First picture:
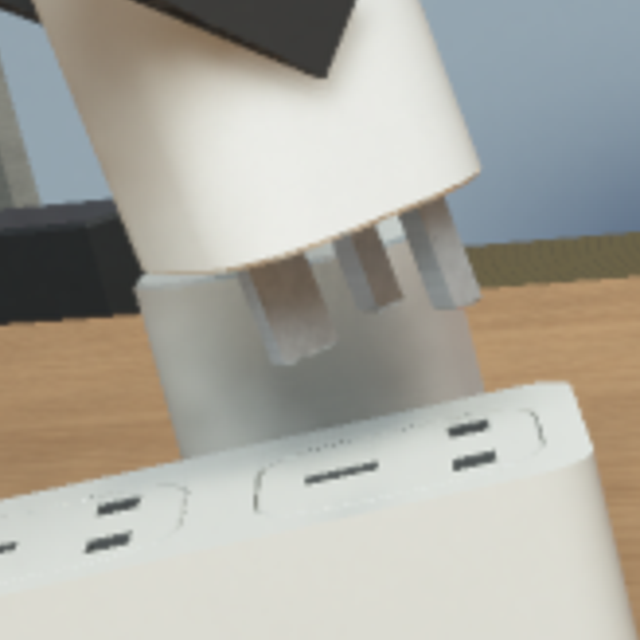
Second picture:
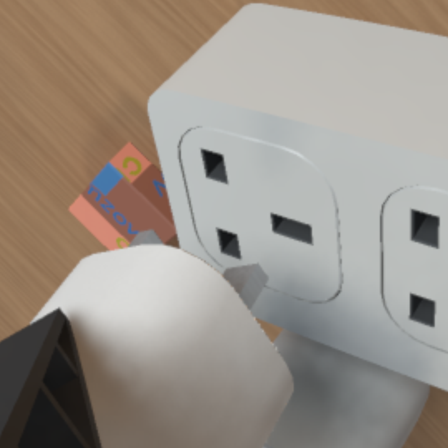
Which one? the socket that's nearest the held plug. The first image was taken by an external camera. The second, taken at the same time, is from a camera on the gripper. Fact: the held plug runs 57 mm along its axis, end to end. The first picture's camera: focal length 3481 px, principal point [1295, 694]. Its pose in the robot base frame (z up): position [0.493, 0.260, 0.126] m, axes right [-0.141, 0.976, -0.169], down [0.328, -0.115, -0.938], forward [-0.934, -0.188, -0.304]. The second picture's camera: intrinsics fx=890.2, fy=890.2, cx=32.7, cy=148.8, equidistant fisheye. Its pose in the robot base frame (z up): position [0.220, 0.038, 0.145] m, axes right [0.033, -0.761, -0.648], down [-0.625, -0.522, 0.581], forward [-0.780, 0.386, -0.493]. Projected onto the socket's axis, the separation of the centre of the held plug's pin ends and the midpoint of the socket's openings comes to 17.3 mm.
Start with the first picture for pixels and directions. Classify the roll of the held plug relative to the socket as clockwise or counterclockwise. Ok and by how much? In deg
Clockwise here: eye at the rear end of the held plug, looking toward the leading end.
26.9° counterclockwise

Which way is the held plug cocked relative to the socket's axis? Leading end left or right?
right

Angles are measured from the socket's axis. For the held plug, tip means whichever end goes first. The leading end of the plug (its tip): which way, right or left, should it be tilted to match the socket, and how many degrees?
Left, 6.8°
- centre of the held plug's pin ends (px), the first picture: [357, 333]
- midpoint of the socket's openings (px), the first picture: [399, 460]
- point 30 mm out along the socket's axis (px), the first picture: [341, 235]
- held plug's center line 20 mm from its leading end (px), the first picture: [299, 186]
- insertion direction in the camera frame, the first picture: [0.17, 0.94, 0.30]
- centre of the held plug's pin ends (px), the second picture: [219, 276]
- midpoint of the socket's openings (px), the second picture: [260, 218]
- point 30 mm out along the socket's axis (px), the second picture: [177, 318]
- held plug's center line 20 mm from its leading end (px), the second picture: [170, 350]
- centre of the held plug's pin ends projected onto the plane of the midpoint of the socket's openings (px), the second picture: [264, 220]
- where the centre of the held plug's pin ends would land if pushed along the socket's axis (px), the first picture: [390, 462]
